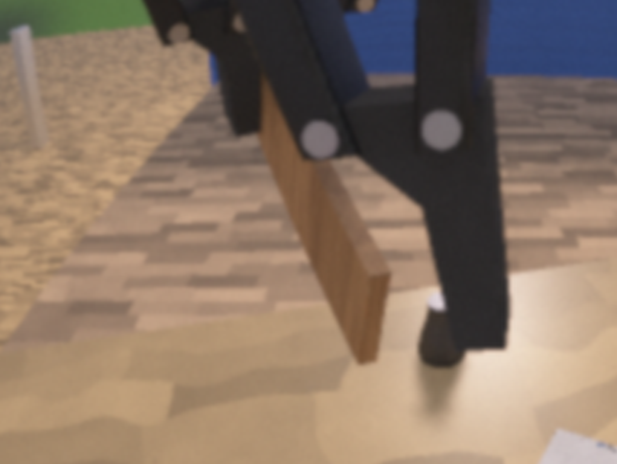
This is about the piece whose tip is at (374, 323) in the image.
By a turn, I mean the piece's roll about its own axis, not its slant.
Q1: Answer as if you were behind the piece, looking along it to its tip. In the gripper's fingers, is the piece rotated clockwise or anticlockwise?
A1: Anticlockwise
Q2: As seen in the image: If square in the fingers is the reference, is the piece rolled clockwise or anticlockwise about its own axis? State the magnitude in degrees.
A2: Clockwise, 5.0°
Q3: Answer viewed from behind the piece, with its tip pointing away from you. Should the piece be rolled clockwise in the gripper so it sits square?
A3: Yes
